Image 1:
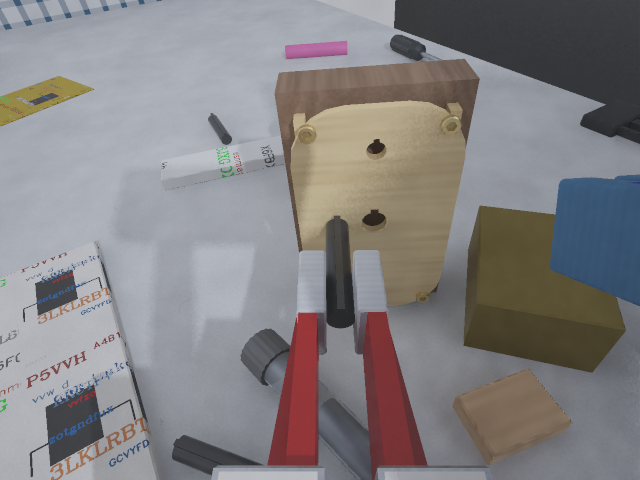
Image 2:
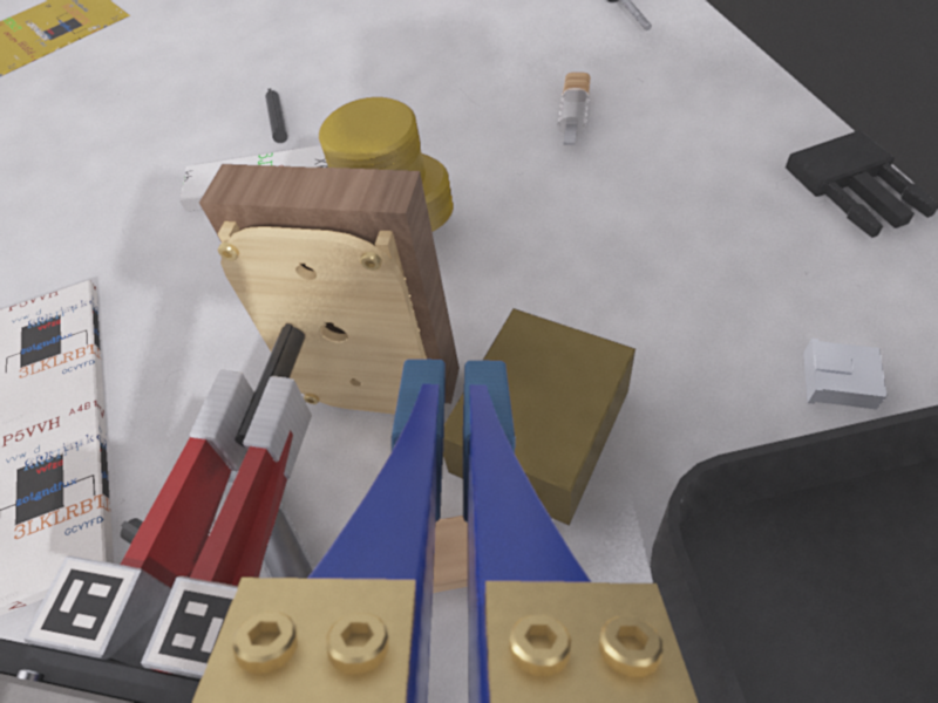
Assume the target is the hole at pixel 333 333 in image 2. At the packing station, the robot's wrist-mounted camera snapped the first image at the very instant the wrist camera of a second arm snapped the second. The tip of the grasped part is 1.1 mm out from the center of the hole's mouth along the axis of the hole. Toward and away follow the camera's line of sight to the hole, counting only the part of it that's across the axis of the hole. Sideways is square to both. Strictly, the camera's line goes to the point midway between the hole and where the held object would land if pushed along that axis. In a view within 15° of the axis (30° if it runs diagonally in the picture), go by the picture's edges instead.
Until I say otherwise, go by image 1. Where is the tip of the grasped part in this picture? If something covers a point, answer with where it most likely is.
(336, 227)
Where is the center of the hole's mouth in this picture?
(374, 222)
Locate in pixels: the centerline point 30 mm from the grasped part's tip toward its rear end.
(340, 305)
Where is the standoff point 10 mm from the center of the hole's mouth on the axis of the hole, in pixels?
(377, 245)
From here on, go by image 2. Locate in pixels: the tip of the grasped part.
(293, 333)
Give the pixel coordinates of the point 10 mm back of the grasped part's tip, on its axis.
(281, 363)
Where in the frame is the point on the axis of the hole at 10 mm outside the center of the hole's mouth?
(322, 363)
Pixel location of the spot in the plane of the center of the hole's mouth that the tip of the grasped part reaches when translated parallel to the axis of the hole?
(294, 330)
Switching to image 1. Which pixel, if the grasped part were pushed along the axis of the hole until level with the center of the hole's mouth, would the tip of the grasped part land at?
(336, 224)
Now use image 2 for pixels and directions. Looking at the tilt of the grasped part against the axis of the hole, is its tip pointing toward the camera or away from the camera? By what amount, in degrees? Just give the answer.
Toward, 0.5°
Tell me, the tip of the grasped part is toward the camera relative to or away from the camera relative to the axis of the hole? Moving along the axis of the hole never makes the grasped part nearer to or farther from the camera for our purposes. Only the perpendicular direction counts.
Away
